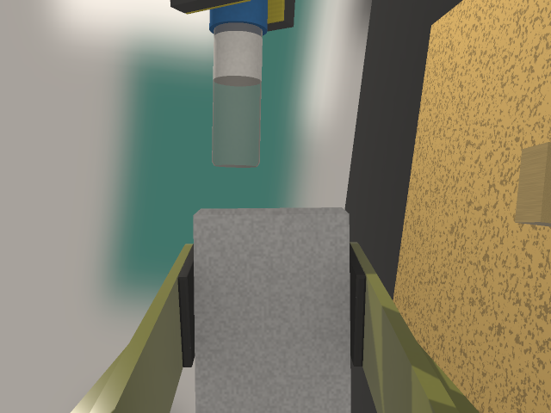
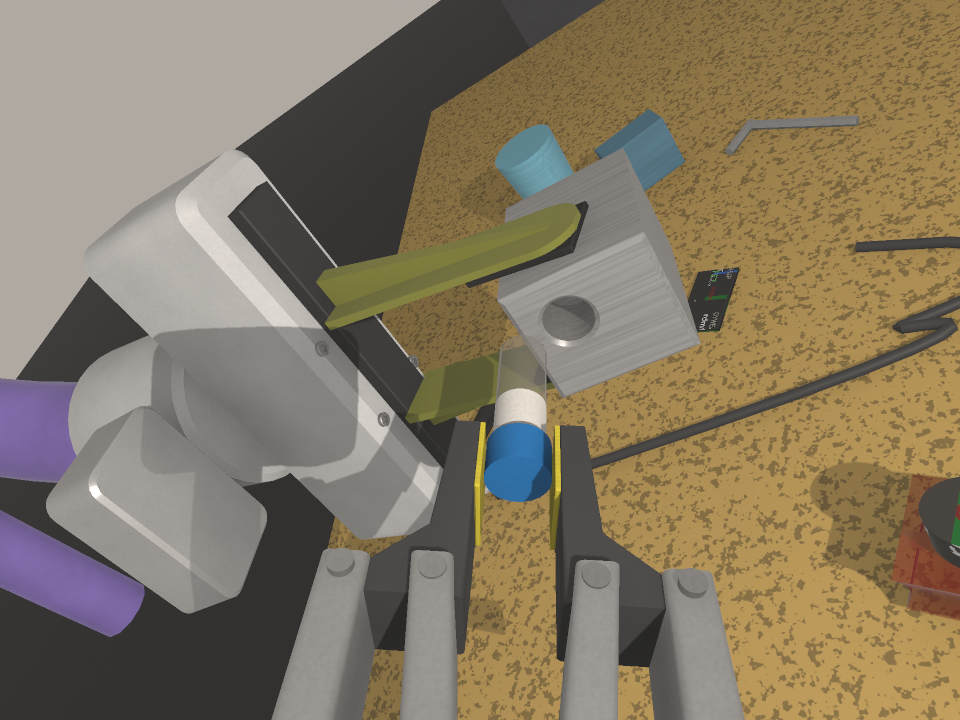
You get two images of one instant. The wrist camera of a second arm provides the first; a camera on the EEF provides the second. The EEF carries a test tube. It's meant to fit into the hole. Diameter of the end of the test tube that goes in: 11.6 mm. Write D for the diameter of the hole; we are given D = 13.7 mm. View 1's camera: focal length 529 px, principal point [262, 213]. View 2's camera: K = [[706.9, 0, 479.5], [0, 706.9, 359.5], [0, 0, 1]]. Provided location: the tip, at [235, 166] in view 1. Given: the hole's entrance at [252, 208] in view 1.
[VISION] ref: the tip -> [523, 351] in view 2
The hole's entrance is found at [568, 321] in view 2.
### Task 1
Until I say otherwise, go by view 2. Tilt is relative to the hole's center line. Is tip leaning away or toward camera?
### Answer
toward
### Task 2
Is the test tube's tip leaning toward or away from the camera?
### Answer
It's leaning toward the camera.
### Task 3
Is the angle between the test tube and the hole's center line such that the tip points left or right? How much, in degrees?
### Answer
0°
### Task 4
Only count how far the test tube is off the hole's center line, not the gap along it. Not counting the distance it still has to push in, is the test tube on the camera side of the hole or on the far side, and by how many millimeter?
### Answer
On the far side, 2.1 mm.
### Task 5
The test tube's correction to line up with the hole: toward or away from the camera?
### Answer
Toward
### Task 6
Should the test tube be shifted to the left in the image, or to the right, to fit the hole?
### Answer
It should be shifted to the right.
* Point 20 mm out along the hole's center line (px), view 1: [251, 132]
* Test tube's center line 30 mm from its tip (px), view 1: [238, 41]
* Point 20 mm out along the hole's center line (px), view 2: [571, 369]
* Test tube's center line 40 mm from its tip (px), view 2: [518, 472]
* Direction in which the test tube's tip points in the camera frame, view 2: [0.07, -0.63, 0.77]
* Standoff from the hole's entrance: 10.2 mm
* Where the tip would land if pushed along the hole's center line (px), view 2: [523, 328]
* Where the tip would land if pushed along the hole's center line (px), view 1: [236, 208]
